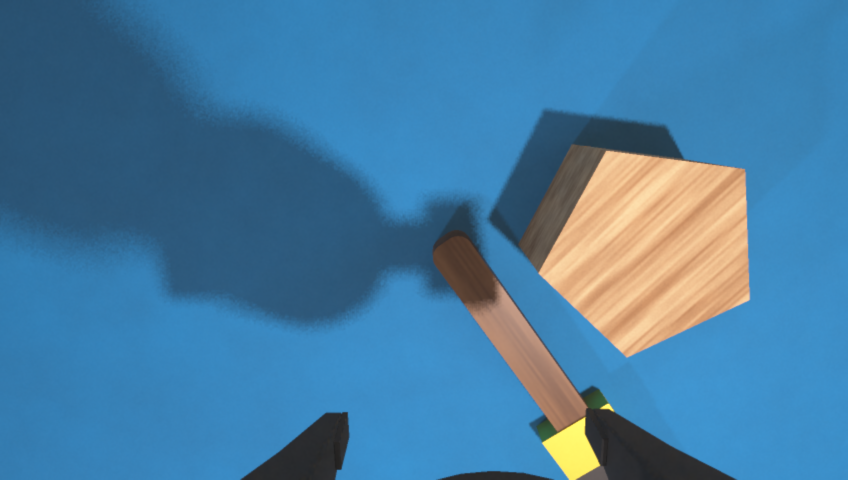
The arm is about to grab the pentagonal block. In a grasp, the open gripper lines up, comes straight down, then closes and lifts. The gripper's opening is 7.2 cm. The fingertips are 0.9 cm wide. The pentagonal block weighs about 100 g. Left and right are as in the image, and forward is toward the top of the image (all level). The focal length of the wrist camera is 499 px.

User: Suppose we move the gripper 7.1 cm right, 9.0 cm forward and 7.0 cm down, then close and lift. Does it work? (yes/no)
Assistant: no
